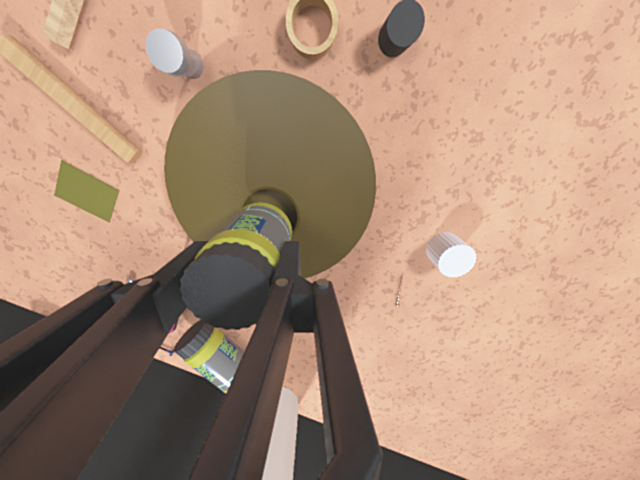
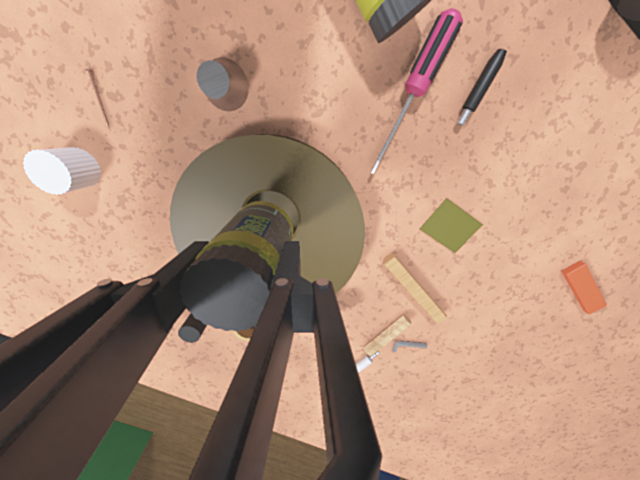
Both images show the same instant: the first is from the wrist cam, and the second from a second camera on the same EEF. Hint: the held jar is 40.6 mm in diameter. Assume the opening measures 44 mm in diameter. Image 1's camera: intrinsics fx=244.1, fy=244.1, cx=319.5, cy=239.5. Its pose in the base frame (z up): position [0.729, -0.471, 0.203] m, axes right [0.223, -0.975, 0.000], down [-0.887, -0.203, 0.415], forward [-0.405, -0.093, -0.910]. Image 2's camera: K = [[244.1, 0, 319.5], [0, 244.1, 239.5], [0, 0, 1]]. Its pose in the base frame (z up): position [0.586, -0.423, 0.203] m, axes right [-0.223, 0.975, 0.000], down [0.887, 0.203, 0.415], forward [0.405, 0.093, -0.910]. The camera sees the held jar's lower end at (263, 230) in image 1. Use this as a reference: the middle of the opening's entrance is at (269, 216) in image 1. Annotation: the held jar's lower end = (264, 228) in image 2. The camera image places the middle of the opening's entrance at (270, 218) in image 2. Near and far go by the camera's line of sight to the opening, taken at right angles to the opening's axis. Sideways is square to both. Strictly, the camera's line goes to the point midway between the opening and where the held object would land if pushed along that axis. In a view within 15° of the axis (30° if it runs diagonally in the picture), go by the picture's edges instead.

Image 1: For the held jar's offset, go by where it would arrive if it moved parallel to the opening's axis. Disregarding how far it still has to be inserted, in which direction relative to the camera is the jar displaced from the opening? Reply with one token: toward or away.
away
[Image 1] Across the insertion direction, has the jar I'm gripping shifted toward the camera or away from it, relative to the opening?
It has shifted away from the camera.
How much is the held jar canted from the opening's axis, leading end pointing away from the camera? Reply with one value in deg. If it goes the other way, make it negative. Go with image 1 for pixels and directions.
1
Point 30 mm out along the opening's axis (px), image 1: (261, 231)
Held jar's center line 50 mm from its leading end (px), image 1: (243, 265)
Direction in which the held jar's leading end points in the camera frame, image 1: [-0.01, -0.40, 0.92]
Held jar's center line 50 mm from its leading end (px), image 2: (243, 266)
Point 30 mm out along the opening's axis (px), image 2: (262, 233)
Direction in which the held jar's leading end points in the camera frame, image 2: [0.01, -0.43, 0.90]
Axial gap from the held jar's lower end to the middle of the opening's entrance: 24.0 mm
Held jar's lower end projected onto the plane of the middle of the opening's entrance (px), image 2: (270, 217)
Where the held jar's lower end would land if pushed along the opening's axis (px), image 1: (269, 218)
